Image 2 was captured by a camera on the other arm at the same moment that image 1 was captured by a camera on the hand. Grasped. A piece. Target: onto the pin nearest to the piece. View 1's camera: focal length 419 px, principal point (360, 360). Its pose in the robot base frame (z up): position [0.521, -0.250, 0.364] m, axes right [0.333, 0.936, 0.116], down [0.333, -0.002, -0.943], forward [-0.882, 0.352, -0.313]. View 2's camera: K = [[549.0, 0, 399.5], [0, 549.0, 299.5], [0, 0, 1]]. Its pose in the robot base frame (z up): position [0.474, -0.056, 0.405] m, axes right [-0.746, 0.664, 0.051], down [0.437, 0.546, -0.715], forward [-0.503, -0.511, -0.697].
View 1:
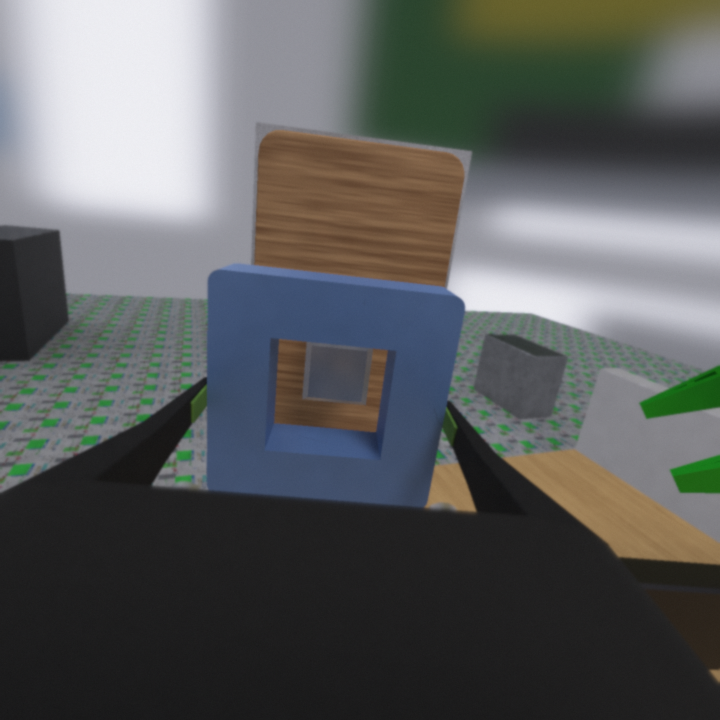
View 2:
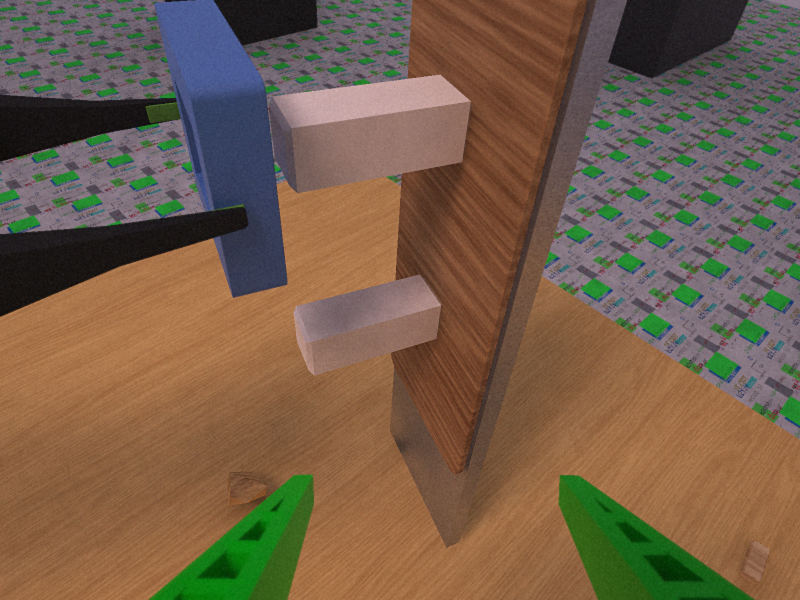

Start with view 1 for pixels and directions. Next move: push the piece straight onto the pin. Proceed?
Yes. It's lined up and straight, so slide it straight on.
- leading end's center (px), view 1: (330, 380)
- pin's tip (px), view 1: (337, 374)
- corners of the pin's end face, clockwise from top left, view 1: (311, 345), (367, 351), (361, 402), (307, 396)
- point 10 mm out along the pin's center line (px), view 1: (336, 385)
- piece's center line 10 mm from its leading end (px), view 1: (329, 391)
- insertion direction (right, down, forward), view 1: [-0.03, -0.32, 0.95]
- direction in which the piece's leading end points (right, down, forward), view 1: [-0.03, -0.31, 0.95]
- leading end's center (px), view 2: (250, 144)
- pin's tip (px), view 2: (279, 145)
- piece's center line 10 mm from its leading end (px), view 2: (219, 148)
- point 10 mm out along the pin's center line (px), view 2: (249, 150)
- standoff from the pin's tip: 8.9 mm
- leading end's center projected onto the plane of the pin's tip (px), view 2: (277, 140)
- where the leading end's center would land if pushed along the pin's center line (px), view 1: (331, 371)
